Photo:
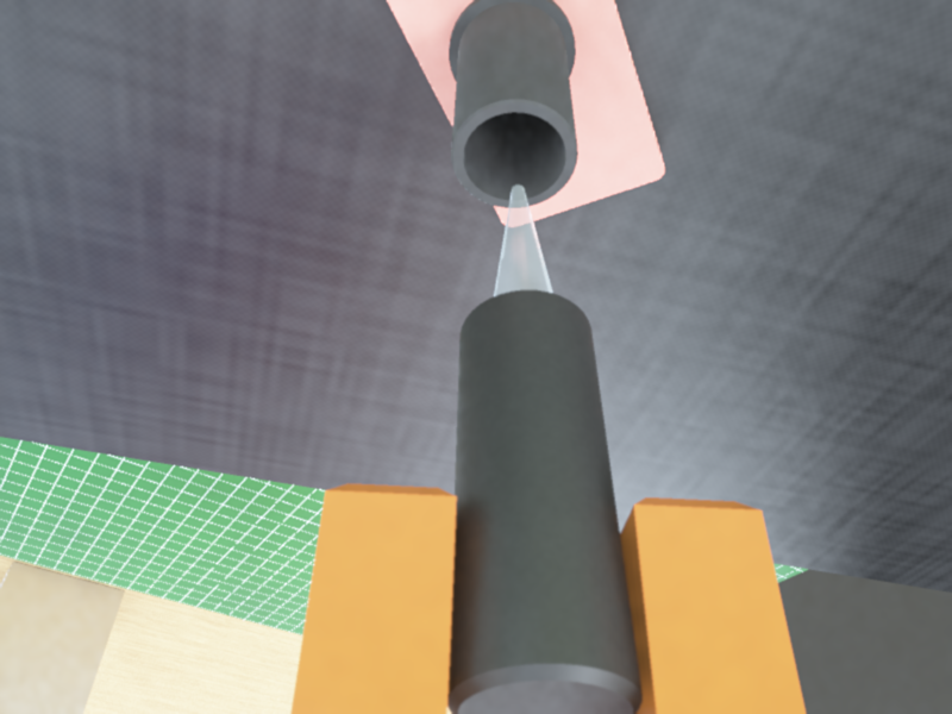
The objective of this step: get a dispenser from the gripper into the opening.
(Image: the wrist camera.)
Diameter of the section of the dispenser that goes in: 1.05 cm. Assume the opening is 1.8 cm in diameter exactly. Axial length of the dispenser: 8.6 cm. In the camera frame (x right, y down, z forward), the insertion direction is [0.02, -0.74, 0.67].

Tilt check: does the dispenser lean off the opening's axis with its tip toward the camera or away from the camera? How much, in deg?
Away, 2.6°
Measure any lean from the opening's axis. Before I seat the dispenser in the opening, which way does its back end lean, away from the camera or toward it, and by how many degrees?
Toward the camera, by 2.6 degrees.
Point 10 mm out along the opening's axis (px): (515, 193)
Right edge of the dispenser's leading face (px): (524, 189)
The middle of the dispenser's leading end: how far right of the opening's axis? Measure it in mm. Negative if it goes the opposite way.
0.5
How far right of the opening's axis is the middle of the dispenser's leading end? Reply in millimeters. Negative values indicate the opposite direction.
0.5
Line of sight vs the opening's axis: 33.8°
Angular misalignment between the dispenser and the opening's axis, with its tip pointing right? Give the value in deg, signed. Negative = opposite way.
-0.8
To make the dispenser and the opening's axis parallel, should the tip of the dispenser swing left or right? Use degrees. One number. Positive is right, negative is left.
0.8
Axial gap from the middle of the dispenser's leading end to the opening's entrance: 6.5 mm
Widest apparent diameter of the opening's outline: 103 px
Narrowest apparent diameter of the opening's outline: 88 px
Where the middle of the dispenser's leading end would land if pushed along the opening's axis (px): (517, 168)
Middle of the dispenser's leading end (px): (517, 190)
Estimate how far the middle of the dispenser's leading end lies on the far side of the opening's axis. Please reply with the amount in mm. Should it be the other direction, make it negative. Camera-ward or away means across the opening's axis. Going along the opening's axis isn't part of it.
2.0
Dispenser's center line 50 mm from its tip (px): (529, 414)
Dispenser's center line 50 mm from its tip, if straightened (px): (524, 425)
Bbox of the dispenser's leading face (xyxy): [511, 184, 524, 195]
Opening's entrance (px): (514, 158)
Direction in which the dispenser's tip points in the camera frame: [0.01, -0.71, 0.70]
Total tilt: 2.7°
